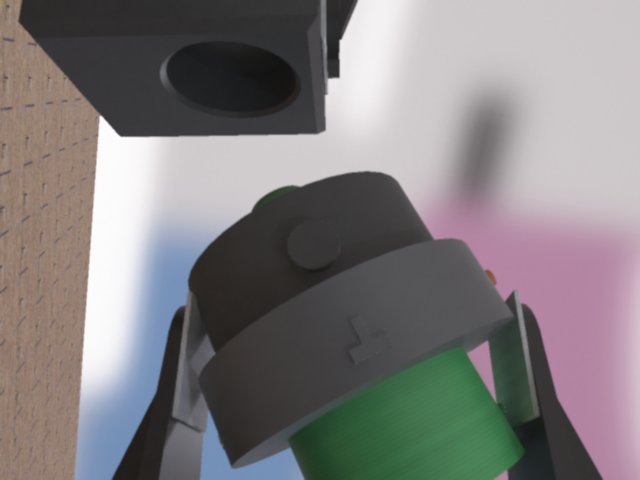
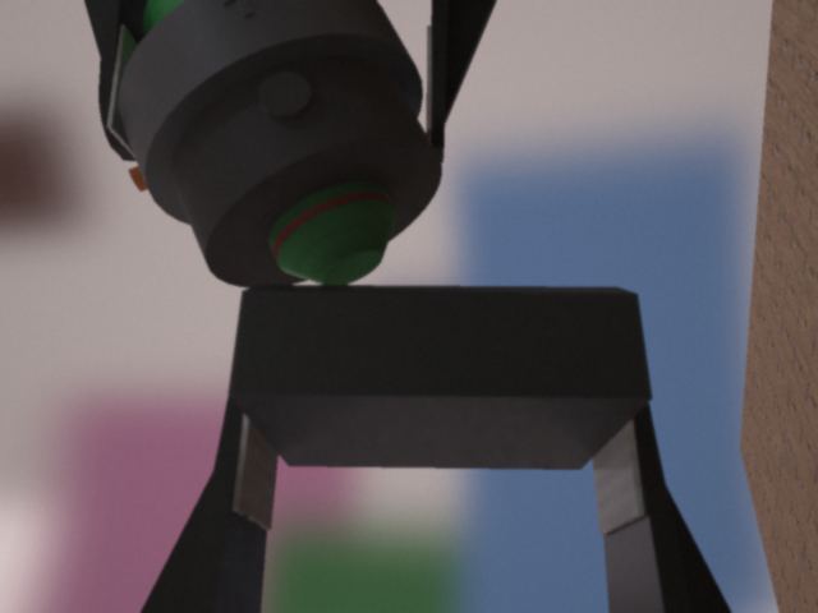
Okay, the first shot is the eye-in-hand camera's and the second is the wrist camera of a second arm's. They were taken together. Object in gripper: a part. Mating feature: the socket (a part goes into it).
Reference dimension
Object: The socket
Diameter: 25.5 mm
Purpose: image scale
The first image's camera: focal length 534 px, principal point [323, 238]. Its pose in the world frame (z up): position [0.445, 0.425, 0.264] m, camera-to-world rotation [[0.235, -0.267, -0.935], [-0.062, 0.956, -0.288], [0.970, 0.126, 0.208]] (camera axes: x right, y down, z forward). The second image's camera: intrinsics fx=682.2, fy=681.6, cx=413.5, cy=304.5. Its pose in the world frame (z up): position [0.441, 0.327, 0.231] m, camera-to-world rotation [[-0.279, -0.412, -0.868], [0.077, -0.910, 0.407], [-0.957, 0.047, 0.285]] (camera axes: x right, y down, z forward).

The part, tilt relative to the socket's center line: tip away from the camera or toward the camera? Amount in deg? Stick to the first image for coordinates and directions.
away, 11°
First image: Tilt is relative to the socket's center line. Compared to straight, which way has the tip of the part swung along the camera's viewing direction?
Away from the camera
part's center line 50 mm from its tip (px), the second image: [255, 69]
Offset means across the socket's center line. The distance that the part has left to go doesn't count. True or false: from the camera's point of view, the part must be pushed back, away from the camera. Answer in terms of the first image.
False
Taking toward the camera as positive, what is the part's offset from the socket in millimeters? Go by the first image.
-14.6 mm
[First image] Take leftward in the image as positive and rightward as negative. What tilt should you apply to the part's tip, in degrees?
-25°
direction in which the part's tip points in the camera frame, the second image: [0.43, 0.85, -0.29]
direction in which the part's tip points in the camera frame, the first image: [-0.44, -0.82, 0.36]
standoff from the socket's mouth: 19.3 mm
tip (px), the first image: [277, 202]
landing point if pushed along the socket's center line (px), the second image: [347, 366]
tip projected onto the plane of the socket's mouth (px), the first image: [279, 123]
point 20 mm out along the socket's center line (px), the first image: [227, 177]
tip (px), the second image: [352, 269]
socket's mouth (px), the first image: [232, 84]
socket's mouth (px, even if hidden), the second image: [386, 330]
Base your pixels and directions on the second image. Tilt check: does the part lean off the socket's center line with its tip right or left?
right
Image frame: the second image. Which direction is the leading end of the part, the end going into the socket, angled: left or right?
right
